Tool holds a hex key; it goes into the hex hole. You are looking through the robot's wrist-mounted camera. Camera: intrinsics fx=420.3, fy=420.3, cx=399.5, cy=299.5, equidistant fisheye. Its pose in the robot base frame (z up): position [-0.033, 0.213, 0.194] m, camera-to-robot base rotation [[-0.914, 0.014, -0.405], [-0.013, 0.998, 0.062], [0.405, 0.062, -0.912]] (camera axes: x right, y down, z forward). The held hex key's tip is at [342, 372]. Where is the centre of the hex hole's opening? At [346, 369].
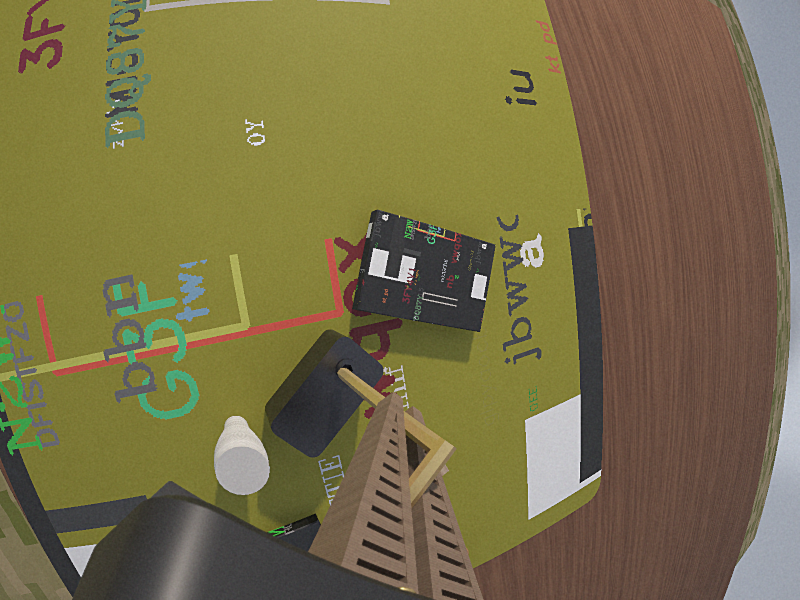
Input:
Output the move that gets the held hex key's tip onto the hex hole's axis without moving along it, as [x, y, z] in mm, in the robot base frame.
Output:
[-2.7, -0.5, 0.0]

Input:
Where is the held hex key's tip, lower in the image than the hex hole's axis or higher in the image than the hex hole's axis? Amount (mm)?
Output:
0.4 mm lower

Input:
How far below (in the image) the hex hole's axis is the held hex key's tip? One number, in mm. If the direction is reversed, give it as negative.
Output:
0.4

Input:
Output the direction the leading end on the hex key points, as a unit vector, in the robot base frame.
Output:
[-0.01, 0.00, -1.00]

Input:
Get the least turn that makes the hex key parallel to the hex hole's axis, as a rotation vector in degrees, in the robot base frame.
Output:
[0, 0, 0]

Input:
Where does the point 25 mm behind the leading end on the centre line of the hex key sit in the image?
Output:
[361, 388]

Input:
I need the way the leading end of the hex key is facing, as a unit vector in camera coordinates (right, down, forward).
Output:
[-0.40, -0.06, 0.91]

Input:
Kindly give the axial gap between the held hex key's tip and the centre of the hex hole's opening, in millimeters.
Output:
2.9

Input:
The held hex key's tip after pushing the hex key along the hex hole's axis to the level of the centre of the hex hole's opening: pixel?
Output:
[340, 371]
